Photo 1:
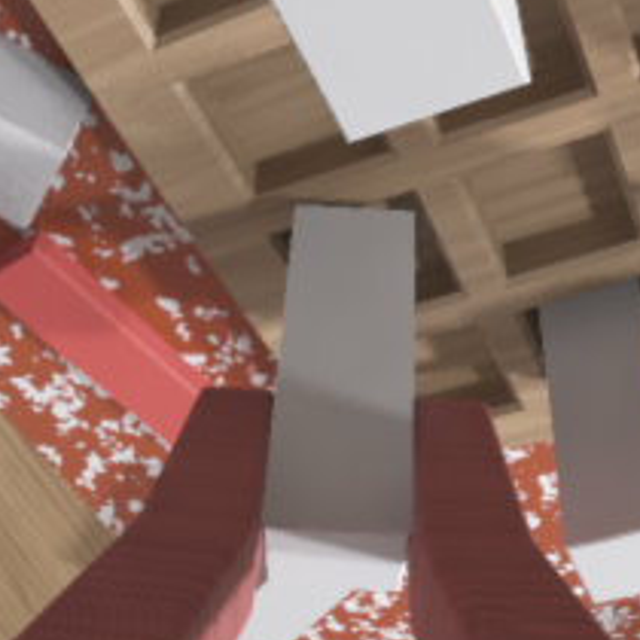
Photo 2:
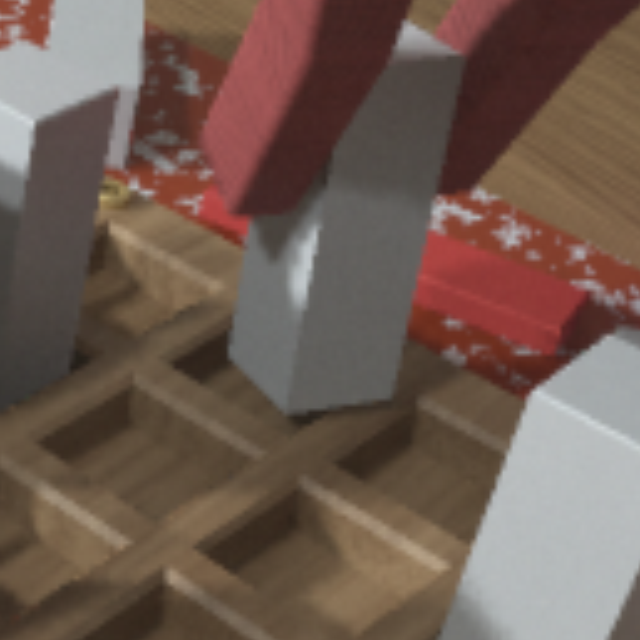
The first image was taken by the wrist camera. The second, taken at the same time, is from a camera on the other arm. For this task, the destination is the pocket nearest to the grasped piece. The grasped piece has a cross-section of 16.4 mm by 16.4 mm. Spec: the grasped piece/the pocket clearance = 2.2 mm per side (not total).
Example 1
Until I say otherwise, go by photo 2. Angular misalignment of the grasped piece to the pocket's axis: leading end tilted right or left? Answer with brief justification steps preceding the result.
Leading end at [307, 378]
30 mm back along its center line: [345, 180]
If it were straight, that would be at [360, 191]
The difference has a component of 17.1 px left
At about 7.93 px/mm, that's 17.1 / 7.93 = 2.2 mm
Its tail end leans asin(2.2 / 30) = 4° that way, so its leading end points right
So: Right
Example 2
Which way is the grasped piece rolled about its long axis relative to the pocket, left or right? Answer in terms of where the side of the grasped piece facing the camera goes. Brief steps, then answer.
Across its leading end, its midline runs from [255, 386] to [359, 371]
Matched to the pocket, that would run from [273, 398] to [340, 359]
So it's rolled about 26° left
So: Left
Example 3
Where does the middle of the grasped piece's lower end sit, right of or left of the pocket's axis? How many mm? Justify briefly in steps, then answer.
Leading end at [307, 378], pocket at [271, 366]
Gap along the axis ≈ 1.1 mm
Pushed straight in, it lands at [306, 384]
Its miss has a component of 38.7 px right
Scale that way ≈ 7.31 px/mm
Offset = 38.7 / 7.31 = 5.3 mm
So: 5.3 mm right
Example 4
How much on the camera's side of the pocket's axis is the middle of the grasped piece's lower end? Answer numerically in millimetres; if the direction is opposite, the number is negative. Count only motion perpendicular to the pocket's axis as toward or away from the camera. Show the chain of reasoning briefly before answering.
Photo 2: leading end at [307, 378], pocket at [271, 366]
Photo 1: leading end at [352, 246], pocket at [371, 268]
Let g be the gap along the axis, d the offset away from photo 2's camera, and s the offset to the right in photo 2
s ≈ 5.3 mm
In photo 2 it looks -0.4 mm out along the axis: 0.83 g + 0.56 d - 0.01 s = -0.4
In photo 1 it looks -2.8 mm across the axis (right is positive): -0.61 d - 0.79 s = -2.8
Solving: g = 1.1 mm, d = -2.3 mm
So: 2.3
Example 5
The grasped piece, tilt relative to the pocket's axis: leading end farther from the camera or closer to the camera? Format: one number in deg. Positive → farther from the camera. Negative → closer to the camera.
-5
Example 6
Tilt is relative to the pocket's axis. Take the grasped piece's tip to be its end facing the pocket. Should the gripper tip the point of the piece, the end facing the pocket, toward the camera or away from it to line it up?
Away from it
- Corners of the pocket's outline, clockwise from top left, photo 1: [276, 238], [410, 196], [461, 296], [336, 331]
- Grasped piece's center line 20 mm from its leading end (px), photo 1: [346, 358]
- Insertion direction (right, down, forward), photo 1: [0.06, -0.64, 0.77]
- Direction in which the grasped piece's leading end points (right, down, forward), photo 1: [0.05, -0.72, 0.69]
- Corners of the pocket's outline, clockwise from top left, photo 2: [167, 358], [255, 307], [374, 373], [288, 430]
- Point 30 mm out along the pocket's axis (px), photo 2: [319, 181]
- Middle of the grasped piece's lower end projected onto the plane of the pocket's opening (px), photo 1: [352, 241]
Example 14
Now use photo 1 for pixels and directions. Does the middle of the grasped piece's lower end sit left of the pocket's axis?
Yes
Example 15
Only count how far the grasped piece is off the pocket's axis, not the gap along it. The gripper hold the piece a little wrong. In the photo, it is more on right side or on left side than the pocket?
Left side
